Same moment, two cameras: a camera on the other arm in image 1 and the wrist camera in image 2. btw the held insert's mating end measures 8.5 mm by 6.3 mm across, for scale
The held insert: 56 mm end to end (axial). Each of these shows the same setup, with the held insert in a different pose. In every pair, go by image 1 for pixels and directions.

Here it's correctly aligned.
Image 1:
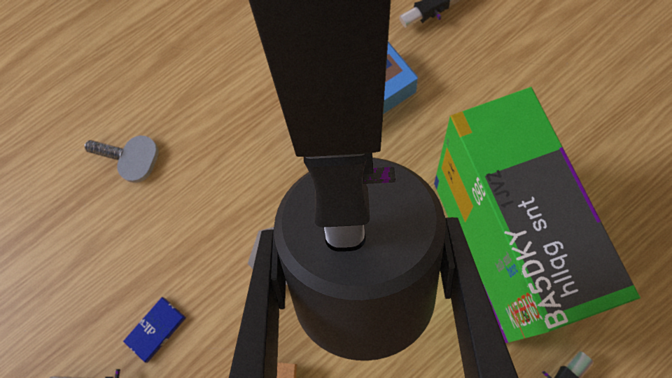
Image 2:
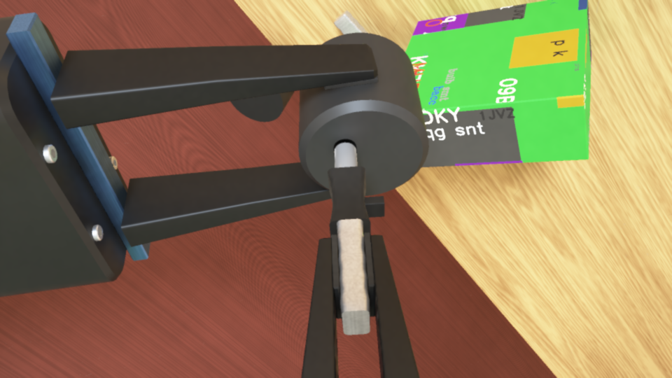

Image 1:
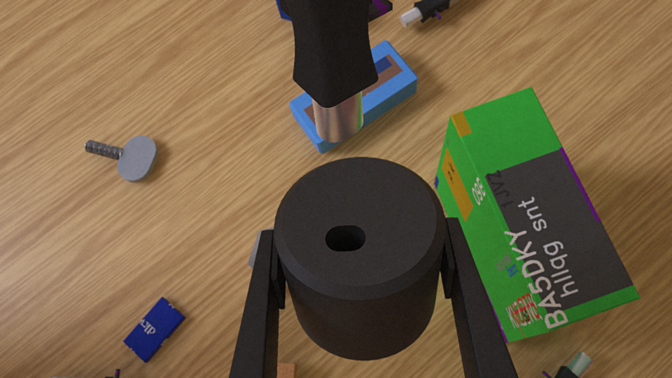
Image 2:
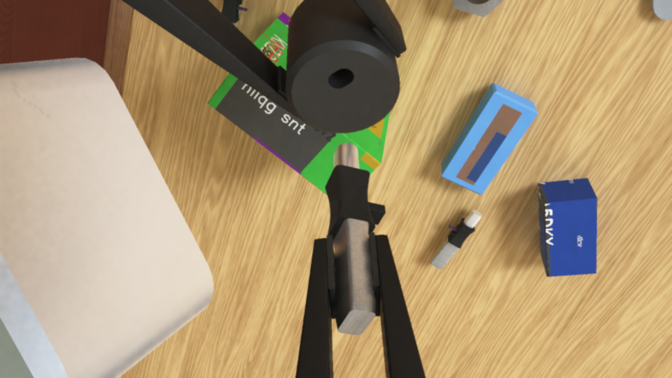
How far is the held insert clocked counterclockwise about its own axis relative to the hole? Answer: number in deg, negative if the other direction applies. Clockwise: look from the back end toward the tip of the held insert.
35
